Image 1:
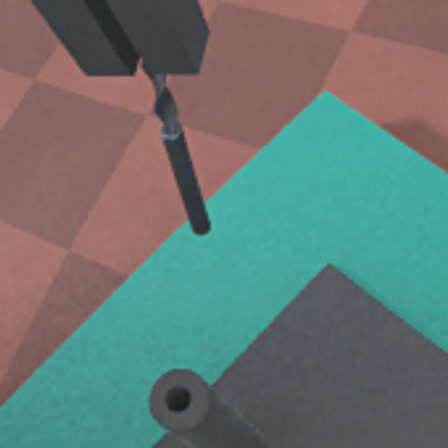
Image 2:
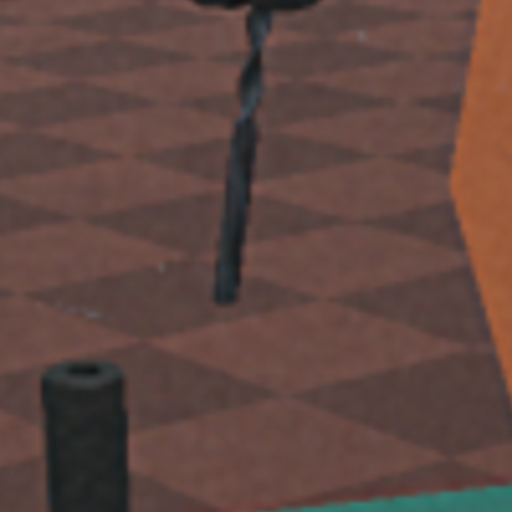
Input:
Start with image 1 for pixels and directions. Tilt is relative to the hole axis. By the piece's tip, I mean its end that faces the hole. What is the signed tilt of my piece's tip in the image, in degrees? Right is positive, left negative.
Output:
-4°
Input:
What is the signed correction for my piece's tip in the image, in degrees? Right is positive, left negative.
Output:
4°
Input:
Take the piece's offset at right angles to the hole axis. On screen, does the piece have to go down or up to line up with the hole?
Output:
Down
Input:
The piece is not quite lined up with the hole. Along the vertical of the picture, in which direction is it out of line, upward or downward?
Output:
Upward
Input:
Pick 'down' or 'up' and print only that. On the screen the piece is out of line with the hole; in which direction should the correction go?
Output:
down
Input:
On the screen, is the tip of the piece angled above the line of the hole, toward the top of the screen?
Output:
No
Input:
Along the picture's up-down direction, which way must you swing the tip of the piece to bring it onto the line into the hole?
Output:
Upward
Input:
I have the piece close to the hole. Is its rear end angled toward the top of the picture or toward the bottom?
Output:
Top
